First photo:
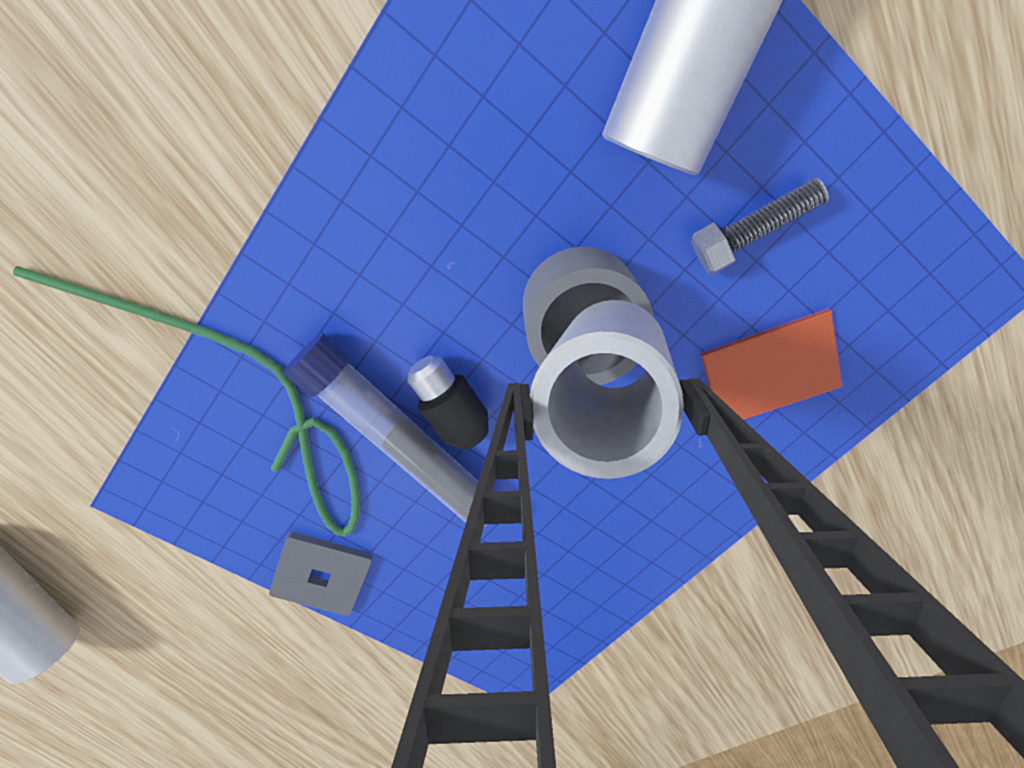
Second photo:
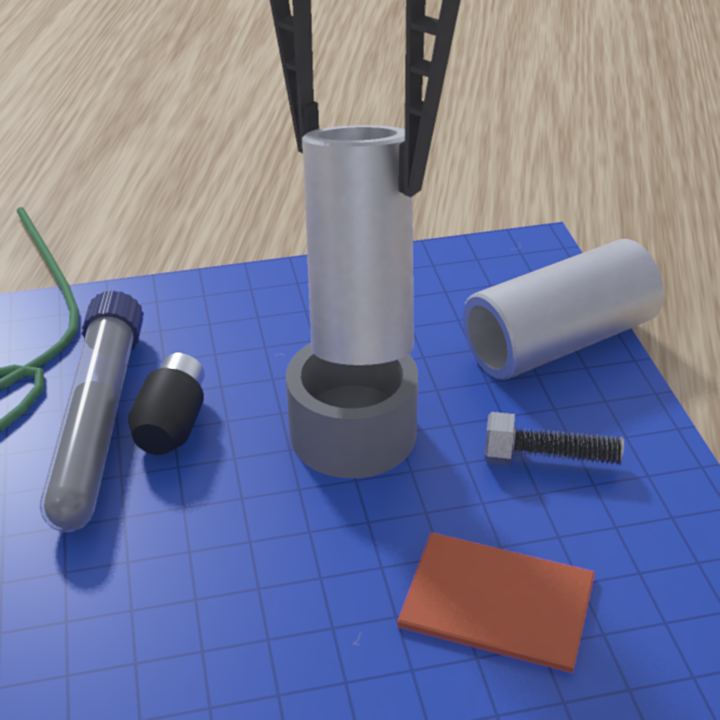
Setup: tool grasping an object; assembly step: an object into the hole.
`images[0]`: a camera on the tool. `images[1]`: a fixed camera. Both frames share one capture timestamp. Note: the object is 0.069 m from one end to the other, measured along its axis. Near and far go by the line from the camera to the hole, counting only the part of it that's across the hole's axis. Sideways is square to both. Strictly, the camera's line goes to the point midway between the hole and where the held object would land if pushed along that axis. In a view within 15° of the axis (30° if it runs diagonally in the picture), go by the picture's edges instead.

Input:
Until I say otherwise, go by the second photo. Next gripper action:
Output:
Tilt the object's tail end 19° toward the camera, pivoting on its tip. Shift the object 4 mm left and 4 mm away from the camera. Then push it straight in.
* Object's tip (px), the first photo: (613, 351)
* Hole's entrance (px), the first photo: (590, 330)
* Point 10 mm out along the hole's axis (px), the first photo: (594, 341)
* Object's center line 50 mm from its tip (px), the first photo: (607, 387)
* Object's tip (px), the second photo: (362, 346)
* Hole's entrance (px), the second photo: (351, 374)
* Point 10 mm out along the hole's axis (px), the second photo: (351, 351)
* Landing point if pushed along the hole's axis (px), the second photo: (362, 382)
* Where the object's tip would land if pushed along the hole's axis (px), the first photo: (605, 332)
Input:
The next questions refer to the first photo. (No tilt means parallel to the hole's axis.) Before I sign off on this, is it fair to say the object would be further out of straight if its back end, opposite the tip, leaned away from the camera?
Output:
No
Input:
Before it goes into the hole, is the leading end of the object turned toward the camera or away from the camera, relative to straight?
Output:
away
